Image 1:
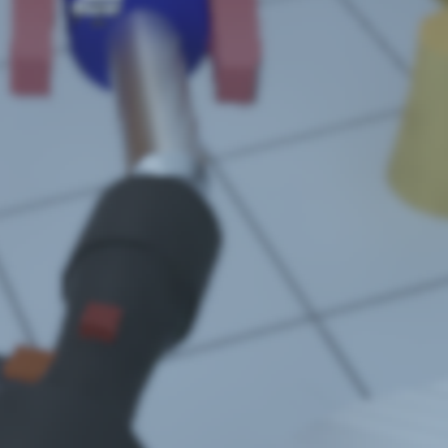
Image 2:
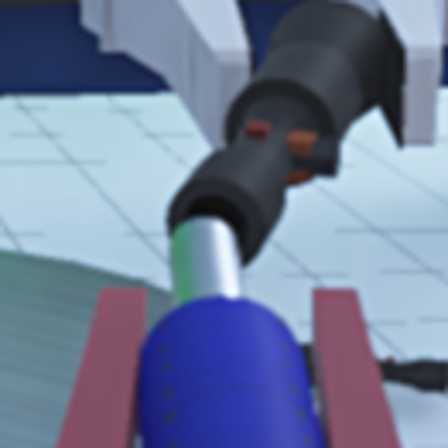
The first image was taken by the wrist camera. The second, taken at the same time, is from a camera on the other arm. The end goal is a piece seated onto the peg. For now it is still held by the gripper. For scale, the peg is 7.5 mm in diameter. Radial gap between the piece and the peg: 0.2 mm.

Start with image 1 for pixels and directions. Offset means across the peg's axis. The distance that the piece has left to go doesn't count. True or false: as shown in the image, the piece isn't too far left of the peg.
False
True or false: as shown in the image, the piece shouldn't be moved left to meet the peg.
True
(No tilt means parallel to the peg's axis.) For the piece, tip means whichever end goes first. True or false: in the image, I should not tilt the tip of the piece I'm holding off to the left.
False
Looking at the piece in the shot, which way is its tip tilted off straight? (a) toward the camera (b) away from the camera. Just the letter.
b
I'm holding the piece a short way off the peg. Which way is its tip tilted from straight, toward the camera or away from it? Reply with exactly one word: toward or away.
away
